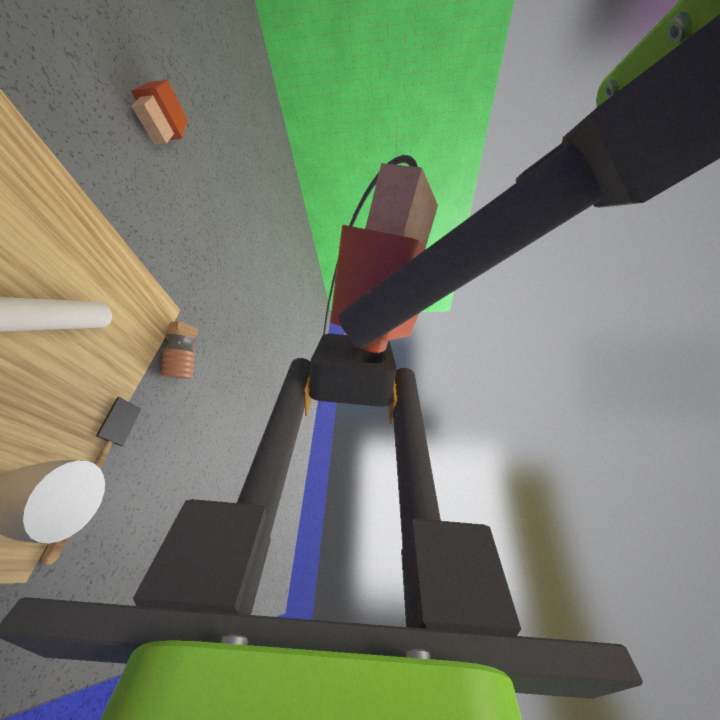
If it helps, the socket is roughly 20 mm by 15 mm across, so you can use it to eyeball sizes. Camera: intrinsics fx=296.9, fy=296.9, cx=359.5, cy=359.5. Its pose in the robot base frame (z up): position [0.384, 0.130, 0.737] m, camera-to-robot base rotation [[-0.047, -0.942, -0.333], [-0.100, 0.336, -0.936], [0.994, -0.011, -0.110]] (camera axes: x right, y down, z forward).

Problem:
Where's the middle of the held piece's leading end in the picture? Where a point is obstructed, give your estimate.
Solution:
(369, 347)

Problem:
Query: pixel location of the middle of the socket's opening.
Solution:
(368, 354)

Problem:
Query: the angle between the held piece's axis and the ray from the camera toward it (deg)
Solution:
79

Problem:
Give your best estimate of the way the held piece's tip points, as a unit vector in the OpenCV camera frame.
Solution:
[-0.25, 0.94, 0.23]

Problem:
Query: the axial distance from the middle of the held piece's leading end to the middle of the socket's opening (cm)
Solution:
0.5

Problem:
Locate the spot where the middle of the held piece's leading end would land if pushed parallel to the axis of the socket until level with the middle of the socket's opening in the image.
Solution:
(367, 357)

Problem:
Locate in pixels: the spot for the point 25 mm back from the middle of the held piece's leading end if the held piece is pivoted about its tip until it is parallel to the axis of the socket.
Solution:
(375, 289)

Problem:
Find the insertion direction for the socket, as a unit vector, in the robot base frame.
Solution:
[-0.99, 0.00, -0.14]

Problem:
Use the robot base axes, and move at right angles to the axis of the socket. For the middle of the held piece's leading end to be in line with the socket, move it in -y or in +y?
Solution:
-y

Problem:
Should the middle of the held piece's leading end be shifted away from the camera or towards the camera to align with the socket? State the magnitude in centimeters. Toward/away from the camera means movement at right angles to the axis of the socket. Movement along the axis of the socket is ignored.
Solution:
0.4 cm away

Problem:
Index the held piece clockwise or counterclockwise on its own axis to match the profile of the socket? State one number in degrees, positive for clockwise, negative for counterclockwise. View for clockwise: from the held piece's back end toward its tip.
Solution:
-24

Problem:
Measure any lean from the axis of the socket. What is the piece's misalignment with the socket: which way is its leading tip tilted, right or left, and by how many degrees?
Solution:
Left, 9 degrees

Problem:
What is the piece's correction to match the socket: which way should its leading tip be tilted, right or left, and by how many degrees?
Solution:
Right, 9 degrees

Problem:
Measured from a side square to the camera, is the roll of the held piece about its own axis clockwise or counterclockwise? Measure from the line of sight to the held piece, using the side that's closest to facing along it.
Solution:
clockwise

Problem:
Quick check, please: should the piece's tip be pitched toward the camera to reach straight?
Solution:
No

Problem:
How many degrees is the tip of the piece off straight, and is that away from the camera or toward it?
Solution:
7°, toward the camera

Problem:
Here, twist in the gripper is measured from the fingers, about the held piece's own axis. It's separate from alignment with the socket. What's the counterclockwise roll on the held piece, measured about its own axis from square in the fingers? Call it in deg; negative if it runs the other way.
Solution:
-9

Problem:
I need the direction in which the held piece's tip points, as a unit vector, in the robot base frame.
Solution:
[-0.95, 0.12, -0.29]

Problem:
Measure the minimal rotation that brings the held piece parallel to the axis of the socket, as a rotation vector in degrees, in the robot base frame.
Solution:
[-1, 9, 7]
